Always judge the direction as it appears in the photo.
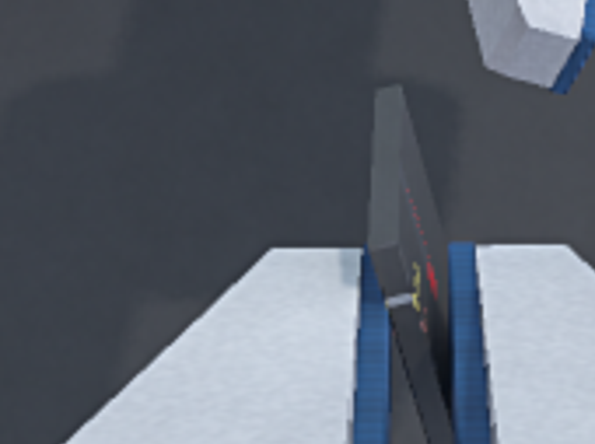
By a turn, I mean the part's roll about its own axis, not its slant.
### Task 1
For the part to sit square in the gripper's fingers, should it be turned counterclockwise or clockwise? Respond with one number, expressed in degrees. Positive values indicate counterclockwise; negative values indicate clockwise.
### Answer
-14
